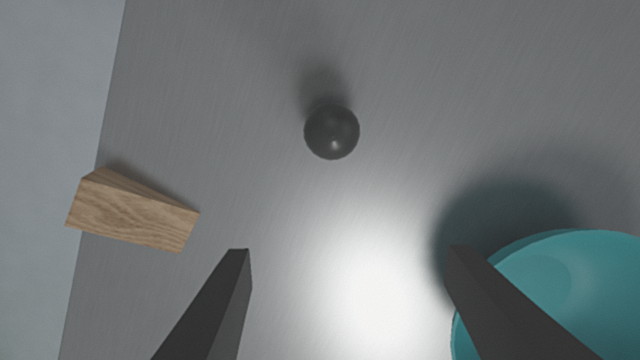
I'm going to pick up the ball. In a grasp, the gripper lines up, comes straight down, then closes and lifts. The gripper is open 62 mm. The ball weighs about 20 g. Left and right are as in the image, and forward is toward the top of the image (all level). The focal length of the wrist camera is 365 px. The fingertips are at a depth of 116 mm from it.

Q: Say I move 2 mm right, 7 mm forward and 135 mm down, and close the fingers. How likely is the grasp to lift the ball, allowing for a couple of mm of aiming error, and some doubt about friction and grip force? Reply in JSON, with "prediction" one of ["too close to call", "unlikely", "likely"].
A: {"prediction": "unlikely"}

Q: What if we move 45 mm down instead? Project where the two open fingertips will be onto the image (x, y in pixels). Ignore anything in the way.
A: (267, 207) and (410, 205)

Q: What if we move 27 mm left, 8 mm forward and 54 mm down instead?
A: (209, 182) and (347, 180)

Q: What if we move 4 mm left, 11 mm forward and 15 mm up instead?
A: (225, 264) and (454, 260)

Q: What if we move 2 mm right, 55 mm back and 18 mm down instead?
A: (272, 355) and (420, 352)

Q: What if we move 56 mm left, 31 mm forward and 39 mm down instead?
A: (115, 142) and (276, 140)

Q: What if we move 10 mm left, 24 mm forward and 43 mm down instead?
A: (239, 155) and (391, 153)
